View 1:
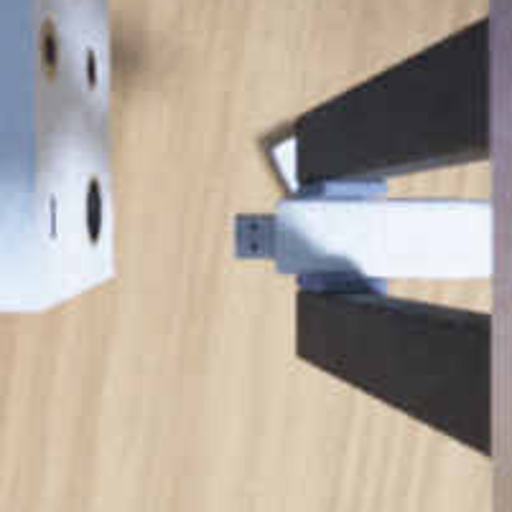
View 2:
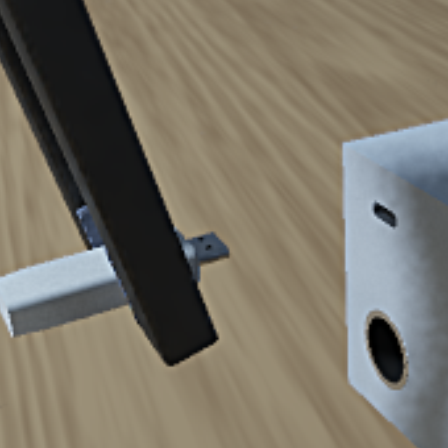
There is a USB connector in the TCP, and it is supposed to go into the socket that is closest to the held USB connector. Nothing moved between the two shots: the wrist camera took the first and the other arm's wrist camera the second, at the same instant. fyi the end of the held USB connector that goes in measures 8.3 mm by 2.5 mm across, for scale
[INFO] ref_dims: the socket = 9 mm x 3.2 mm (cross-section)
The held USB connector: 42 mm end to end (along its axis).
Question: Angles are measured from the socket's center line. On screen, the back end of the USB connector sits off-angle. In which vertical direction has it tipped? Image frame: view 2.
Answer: Down

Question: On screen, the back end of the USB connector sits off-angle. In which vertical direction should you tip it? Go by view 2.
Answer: Up

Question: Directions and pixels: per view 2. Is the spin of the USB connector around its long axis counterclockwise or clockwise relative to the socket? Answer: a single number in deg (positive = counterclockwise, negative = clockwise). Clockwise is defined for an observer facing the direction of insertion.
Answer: -4

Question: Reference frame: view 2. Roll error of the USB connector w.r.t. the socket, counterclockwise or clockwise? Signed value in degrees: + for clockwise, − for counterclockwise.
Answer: 4

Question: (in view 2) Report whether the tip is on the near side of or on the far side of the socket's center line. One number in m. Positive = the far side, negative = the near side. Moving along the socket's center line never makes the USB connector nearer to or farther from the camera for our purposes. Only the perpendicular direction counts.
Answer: 0.003

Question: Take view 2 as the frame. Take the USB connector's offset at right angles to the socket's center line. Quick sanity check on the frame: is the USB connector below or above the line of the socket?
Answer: Above

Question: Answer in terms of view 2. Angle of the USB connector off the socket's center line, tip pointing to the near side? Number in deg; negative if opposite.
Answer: 2

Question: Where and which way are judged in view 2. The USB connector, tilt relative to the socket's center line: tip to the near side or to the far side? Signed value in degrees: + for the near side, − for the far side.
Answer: 2
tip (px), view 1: [234, 236]
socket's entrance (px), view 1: [53, 217]
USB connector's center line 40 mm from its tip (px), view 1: [480, 237]
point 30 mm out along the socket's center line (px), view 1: [214, 215]
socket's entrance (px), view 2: [384, 214]
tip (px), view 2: [221, 244]
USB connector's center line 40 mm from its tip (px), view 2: [14, 304]
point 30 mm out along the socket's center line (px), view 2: [247, 249]
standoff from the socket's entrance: 0.034 m
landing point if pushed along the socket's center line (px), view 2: [374, 206]
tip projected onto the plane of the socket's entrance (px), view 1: [52, 236]
